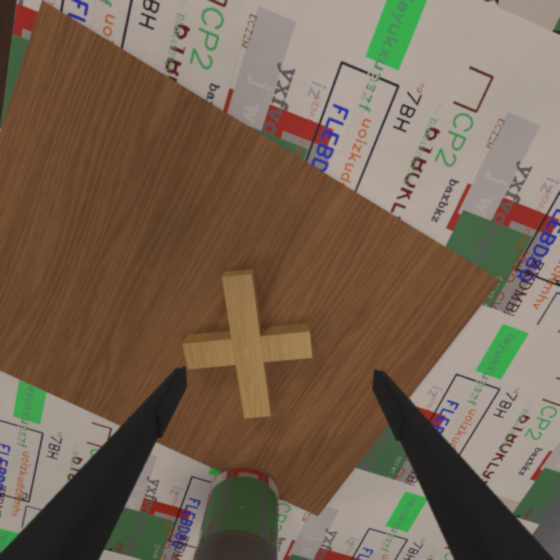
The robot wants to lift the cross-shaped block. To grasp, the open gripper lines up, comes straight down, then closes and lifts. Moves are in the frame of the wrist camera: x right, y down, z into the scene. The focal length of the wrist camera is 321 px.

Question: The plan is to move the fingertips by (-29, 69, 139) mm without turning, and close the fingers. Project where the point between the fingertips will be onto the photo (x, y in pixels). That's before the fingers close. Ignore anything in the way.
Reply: (246, 408)

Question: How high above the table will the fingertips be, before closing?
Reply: 11 mm

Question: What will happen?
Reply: It's held firmly, and lifts cleanly.

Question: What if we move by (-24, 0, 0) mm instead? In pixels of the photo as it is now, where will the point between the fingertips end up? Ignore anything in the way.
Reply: (224, 377)

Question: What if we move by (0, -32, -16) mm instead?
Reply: (279, 305)

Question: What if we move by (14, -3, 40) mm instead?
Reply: (304, 350)

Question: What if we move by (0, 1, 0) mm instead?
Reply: (279, 381)
